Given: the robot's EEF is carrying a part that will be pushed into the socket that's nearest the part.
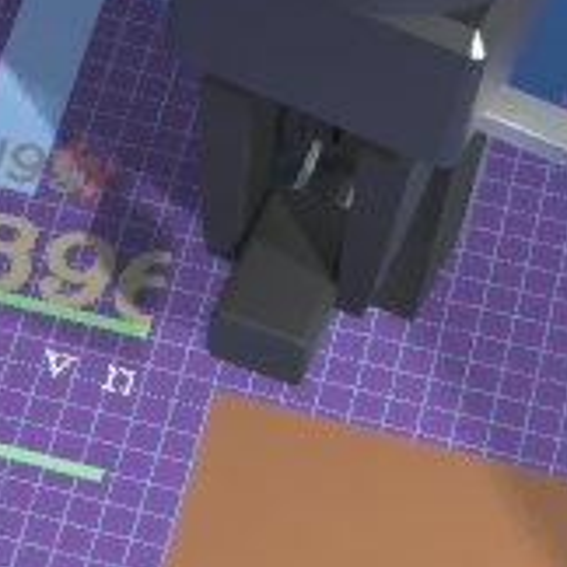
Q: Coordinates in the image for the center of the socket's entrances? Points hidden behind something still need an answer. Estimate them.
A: (360, 146)

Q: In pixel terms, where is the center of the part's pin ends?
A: (342, 156)

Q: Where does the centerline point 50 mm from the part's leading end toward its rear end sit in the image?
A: (267, 324)

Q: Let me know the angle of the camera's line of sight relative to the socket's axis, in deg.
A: 50.2°

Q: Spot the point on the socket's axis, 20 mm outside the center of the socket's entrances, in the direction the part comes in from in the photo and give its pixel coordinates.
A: (326, 203)

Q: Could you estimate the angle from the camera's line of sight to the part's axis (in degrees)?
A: 57.2°

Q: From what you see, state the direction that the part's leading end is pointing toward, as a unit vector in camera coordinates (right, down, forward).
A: [0.40, -0.83, 0.39]

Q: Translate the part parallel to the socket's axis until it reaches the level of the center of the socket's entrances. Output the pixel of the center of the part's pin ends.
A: (345, 150)

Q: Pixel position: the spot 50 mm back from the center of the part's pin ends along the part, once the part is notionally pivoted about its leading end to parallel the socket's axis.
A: (255, 303)

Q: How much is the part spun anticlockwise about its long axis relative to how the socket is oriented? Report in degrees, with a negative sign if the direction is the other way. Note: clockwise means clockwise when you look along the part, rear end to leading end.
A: -1.3

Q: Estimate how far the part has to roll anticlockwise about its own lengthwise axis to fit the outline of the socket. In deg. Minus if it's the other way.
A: +1.3

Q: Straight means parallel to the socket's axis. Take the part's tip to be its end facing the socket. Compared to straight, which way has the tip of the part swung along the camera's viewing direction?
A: Toward the camera

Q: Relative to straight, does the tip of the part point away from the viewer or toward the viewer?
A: toward

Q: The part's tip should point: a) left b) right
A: b

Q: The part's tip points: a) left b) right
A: a

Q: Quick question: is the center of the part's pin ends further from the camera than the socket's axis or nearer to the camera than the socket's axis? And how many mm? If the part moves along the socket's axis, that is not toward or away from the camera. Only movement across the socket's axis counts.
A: further, 3.9 mm
